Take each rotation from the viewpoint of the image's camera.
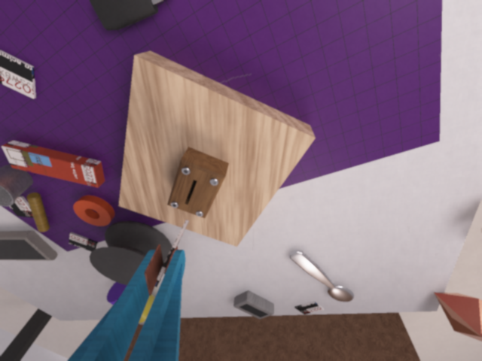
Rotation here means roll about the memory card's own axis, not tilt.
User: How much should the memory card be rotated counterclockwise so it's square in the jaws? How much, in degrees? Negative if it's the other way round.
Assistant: 25
